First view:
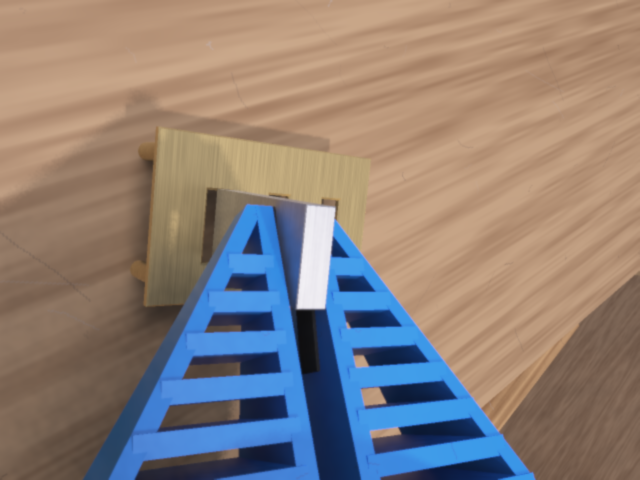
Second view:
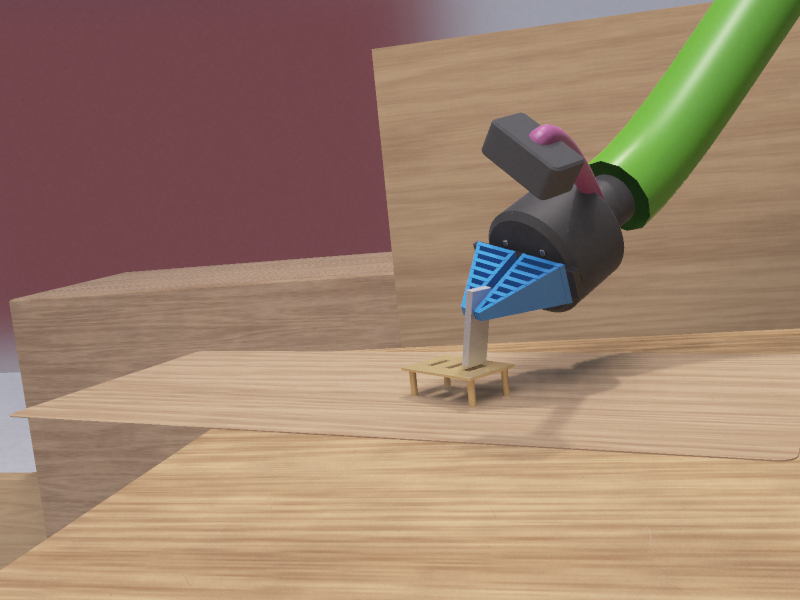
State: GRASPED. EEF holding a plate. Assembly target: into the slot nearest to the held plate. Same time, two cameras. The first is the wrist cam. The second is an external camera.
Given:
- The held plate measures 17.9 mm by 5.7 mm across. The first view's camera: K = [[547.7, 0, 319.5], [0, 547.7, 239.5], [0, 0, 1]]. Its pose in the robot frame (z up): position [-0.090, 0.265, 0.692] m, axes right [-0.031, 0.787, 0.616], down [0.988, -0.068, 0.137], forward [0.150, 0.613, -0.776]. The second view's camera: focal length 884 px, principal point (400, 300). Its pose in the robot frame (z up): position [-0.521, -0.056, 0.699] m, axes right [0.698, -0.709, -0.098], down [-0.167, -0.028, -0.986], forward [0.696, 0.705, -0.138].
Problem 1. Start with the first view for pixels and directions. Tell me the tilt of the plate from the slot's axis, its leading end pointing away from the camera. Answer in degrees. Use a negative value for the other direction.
11.5
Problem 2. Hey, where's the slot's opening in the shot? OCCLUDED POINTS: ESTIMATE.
(217, 227)
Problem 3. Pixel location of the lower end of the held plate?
(225, 224)
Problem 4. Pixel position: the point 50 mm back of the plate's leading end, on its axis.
(308, 255)
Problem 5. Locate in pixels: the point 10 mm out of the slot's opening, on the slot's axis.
(236, 231)
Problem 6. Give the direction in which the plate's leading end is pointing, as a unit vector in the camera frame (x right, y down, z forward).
[-0.44, -0.13, 0.89]
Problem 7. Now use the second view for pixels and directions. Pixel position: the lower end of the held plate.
(474, 363)
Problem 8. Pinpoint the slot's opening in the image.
(476, 367)
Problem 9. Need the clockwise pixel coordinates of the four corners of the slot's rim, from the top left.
(463, 370), (482, 364), (489, 365), (469, 371)
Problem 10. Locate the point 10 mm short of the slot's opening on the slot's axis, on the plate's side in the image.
(475, 353)
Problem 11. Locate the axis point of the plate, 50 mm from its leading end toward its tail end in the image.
(478, 293)
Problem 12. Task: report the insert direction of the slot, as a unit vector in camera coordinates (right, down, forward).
[0.10, 0.99, 0.14]
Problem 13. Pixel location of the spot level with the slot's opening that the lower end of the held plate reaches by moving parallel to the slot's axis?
(474, 367)
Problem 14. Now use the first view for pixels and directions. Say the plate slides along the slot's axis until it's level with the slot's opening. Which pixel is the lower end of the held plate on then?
(219, 223)
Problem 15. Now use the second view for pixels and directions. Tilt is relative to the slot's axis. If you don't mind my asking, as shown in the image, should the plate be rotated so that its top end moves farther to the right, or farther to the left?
Its top end should move 8.2° farther to the left.
